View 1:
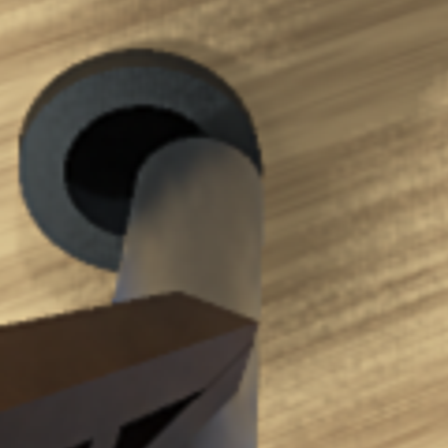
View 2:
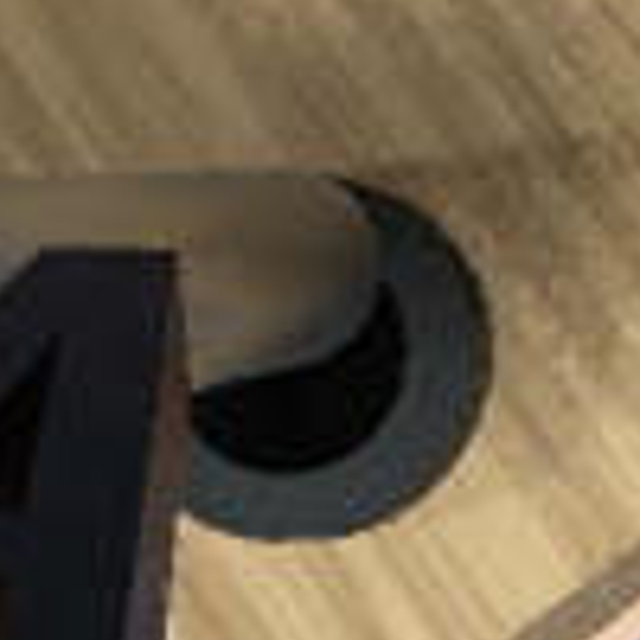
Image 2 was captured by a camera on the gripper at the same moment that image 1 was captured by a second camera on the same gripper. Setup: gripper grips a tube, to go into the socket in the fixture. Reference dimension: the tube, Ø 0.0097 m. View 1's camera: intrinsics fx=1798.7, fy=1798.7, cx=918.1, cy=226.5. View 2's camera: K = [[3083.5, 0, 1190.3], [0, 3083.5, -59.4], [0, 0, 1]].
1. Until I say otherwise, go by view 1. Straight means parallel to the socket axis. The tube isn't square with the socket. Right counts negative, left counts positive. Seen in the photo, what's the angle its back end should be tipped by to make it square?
-6°
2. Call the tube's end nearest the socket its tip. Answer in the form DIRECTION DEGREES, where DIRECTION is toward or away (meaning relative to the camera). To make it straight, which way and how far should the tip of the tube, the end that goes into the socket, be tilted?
toward 3
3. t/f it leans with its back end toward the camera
true
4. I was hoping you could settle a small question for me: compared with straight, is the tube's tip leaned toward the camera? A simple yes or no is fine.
No
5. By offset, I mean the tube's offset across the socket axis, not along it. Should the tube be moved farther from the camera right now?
No
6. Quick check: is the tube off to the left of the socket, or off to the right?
It's off to the right.
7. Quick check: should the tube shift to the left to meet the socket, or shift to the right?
It should shift to the left.
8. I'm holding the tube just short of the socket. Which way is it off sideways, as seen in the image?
Right.
